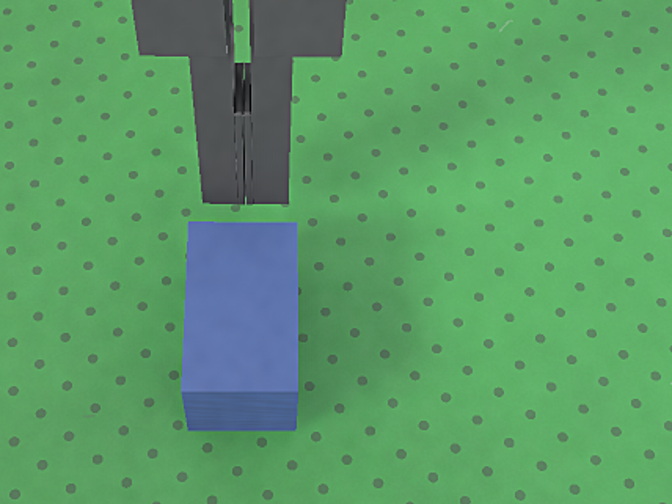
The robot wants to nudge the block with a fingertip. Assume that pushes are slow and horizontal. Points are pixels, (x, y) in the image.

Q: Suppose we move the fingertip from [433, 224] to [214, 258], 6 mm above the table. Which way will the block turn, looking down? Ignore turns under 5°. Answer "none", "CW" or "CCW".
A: CCW
